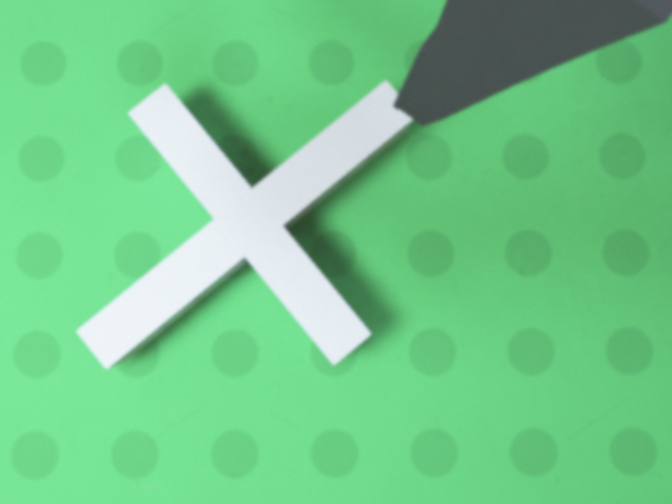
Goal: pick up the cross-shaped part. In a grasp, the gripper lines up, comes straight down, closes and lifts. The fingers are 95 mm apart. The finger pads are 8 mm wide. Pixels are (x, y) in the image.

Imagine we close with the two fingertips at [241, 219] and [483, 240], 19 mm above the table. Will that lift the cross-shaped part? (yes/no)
no
